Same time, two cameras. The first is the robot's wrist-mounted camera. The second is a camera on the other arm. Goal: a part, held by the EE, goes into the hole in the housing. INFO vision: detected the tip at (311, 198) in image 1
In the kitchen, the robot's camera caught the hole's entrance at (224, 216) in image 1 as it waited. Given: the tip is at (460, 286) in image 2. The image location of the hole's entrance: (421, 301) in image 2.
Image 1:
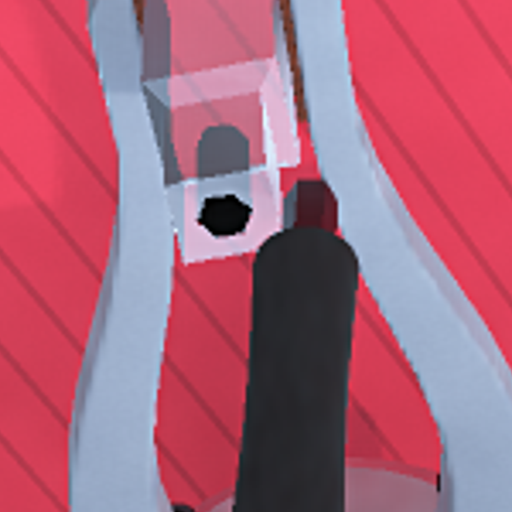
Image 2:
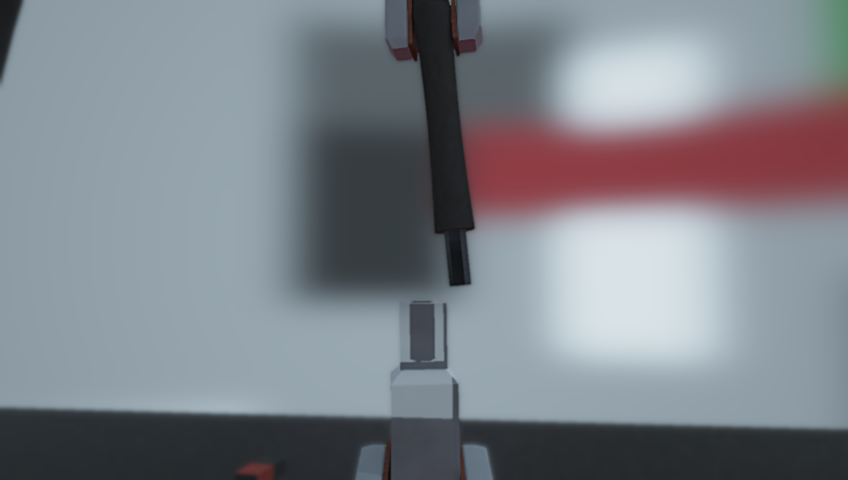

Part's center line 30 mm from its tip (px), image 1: (291, 465)
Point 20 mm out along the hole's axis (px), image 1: (231, 405)
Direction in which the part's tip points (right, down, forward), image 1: [0.06, -0.34, 0.94]
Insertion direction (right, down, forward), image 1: [-0.03, -0.44, 0.90]
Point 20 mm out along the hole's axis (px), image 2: (420, 176)
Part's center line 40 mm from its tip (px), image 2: (436, 55)
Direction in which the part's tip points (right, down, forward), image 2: [0.09, 0.99, -0.14]
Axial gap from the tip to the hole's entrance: 2.3 mm
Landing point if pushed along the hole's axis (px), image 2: (460, 300)
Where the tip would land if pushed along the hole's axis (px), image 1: (309, 180)
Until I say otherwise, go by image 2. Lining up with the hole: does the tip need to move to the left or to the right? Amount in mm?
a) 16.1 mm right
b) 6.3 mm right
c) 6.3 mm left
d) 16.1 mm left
c
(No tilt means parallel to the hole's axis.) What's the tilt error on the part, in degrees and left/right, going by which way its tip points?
5° right
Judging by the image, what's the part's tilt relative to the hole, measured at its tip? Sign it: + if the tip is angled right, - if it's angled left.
5°
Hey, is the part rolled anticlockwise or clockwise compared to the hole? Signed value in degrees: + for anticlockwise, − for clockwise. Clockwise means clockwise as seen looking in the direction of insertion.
-13
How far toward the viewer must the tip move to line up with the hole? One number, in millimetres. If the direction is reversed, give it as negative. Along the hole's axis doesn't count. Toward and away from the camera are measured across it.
2.2
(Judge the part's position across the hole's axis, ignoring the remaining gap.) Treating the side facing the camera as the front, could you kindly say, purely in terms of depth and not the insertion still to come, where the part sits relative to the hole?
Behind it
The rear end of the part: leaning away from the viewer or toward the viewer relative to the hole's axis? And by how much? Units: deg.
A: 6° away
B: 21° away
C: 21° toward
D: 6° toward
A
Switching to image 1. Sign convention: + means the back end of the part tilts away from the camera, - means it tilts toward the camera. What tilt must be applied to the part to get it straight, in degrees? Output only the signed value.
+6
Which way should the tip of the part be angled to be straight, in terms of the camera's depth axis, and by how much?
Toward the camera, 6°
